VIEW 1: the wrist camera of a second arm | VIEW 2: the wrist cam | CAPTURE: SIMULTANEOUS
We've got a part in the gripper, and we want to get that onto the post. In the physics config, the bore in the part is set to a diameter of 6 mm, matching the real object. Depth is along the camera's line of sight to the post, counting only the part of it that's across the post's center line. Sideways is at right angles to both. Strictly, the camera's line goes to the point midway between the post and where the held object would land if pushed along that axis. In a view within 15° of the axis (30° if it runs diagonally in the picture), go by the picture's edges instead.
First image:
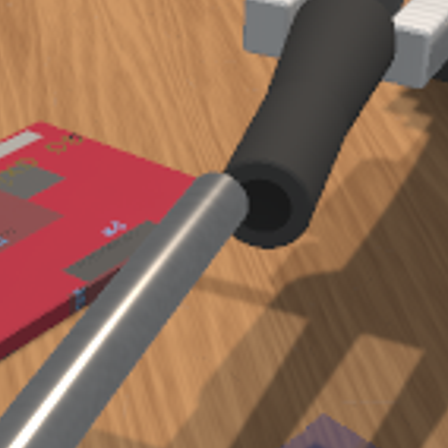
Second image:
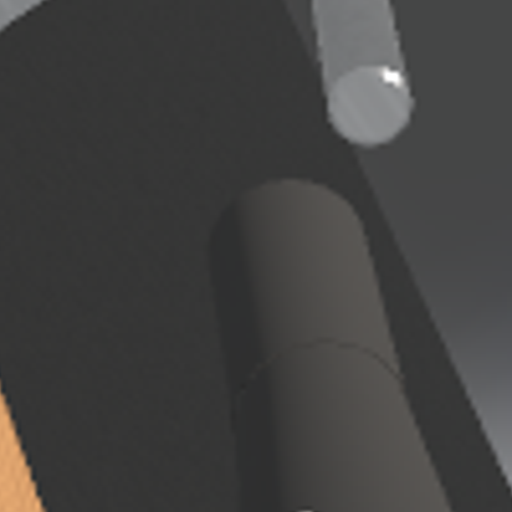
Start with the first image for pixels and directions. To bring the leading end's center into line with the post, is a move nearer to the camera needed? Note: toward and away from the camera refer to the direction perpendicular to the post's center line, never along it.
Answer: yes
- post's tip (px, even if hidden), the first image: (220, 198)
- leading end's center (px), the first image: (261, 205)
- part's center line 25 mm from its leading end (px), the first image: (310, 107)
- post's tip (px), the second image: (370, 108)
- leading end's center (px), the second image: (286, 250)
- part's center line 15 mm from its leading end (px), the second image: (310, 369)
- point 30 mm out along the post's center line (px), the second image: (404, 287)
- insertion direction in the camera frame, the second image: [-0.03, -0.51, 0.86]
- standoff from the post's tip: 13.6 mm
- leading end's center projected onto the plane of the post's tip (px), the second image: (278, 172)
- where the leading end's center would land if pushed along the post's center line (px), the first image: (214, 270)
